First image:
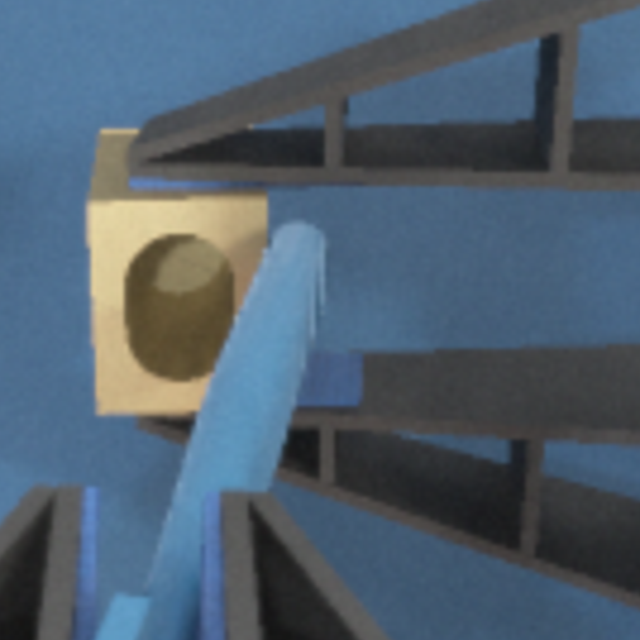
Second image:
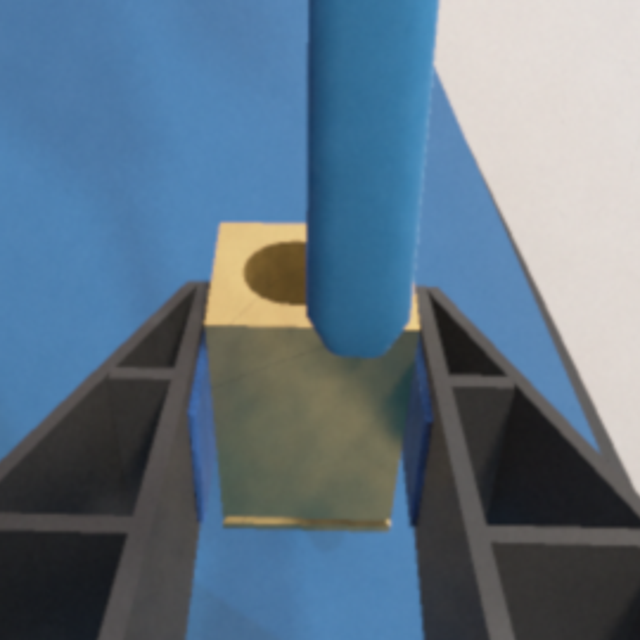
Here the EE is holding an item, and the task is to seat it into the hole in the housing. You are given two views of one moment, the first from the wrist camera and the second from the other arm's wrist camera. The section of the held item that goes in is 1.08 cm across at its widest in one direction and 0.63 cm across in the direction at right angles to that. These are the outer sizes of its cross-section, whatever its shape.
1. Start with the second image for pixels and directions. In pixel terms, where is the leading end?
[356, 346]

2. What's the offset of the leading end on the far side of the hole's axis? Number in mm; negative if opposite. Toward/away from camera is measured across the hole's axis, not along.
-12.7

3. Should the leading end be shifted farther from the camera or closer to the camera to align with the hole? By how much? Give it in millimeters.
12.7 mm farther

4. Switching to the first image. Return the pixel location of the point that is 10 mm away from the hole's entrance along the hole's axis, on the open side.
[180, 337]

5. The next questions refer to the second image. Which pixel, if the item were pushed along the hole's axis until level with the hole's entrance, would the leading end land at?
[356, 350]

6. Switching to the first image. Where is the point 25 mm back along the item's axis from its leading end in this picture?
[273, 338]

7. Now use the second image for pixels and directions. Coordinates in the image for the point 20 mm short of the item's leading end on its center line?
[365, 166]

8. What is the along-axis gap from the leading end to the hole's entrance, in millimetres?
0.5

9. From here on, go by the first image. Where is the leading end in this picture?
[300, 263]

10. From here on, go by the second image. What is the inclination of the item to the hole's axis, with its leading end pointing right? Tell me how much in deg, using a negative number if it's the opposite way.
1

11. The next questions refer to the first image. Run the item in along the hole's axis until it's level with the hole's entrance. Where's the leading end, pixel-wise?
[300, 262]

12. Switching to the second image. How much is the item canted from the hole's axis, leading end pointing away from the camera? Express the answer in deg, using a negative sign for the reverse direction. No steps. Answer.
-10

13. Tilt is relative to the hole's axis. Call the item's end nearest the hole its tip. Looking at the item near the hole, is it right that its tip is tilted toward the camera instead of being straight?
Yes

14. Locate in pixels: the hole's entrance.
[313, 272]

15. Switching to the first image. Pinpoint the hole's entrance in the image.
[179, 309]

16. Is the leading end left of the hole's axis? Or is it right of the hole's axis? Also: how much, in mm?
13.4 mm right

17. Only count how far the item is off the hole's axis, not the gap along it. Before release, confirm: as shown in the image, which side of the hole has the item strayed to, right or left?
Right

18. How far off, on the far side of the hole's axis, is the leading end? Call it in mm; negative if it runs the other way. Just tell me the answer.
-3.0

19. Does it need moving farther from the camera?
Yes.
